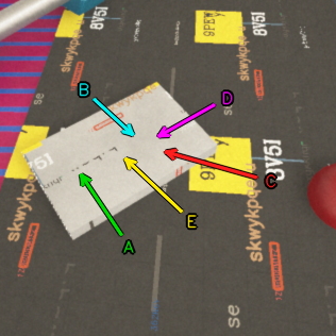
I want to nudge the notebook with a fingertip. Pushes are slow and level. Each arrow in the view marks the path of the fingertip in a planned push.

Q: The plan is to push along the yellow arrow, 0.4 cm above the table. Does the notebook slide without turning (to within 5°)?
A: Yes
